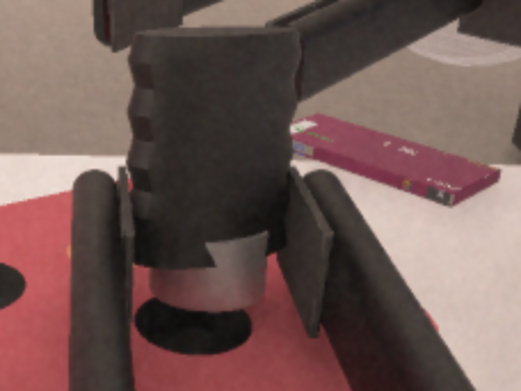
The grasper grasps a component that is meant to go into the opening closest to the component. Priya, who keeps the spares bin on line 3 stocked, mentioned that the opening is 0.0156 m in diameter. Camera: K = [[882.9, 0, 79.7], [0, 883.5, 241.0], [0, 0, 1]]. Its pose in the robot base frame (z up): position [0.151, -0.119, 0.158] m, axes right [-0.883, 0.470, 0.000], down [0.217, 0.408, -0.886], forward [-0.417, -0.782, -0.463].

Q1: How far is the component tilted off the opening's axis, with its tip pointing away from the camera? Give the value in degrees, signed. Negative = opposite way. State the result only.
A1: -10

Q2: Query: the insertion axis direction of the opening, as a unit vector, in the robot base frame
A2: [0.00, 0.00, -1.00]

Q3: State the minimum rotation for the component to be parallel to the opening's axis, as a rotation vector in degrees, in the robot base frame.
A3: [-9, 5, 0]

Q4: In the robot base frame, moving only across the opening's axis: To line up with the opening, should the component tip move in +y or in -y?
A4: +y

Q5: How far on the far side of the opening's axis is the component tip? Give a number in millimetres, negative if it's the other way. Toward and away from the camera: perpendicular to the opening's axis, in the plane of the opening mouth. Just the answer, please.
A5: 2.4

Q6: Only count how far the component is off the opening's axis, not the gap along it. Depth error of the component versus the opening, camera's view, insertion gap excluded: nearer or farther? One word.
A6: farther

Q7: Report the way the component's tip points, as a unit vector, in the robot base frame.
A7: [0.08, 0.15, -0.99]

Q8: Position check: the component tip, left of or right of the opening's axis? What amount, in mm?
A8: 1.4 mm right

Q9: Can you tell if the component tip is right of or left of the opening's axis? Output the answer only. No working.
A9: right

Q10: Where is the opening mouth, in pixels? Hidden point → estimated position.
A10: [192, 321]

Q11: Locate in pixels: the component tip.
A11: [206, 290]

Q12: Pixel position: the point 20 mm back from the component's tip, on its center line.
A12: [213, 140]

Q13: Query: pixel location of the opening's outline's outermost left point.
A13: [134, 316]

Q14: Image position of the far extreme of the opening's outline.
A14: [195, 291]

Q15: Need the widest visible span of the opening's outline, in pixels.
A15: 119

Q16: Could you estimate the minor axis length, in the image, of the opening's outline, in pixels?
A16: 64

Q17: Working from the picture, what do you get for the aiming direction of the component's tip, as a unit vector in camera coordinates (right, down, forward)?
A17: [0.00, 0.95, 0.30]

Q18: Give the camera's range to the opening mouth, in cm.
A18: 11.7 cm

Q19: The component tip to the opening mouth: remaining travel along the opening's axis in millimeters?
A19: 3.5 mm

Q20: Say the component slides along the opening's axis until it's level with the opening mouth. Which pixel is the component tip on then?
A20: [204, 313]
